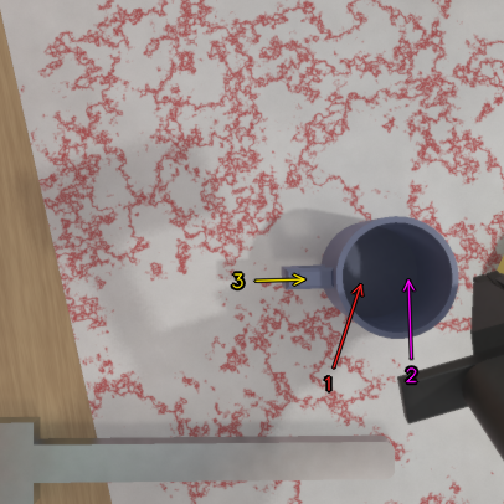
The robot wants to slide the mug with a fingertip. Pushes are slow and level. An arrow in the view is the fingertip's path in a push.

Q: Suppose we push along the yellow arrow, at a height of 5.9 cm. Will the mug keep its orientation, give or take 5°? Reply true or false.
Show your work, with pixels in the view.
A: The push goes from (255, 280) to (303, 279).
In the view, it goes mostly right.
The center of mass is at (370, 274). Projected to the push's height, it's at (379, 276).
The push's line passes through the center of mass.
Pushing right, through the center of mass, slides it with almost no turn.
Answer: true
